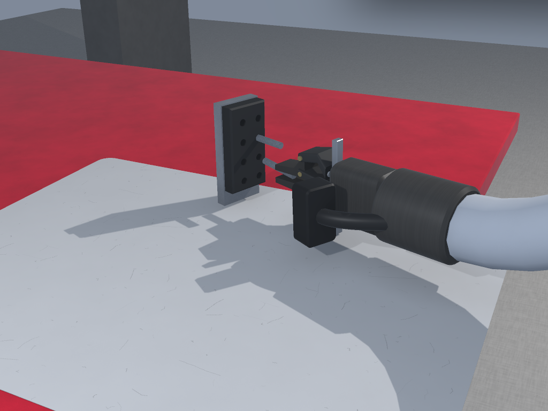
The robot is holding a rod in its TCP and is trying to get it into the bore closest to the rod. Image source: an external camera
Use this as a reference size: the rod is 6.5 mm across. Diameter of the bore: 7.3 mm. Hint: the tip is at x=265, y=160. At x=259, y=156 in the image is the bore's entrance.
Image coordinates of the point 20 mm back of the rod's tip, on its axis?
x=278, y=167
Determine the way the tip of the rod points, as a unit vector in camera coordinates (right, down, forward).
[-0.64, -0.38, 0.67]
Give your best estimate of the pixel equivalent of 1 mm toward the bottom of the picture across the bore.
1.0
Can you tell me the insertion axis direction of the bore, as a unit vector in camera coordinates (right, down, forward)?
[-0.69, -0.30, 0.66]
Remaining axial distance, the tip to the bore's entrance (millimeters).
12 mm
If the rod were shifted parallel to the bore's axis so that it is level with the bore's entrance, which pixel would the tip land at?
x=256, y=157
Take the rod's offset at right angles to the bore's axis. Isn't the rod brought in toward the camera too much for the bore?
Yes
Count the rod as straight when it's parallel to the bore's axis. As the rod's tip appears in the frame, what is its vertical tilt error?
Tip tilted up
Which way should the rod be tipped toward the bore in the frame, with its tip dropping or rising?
dropping
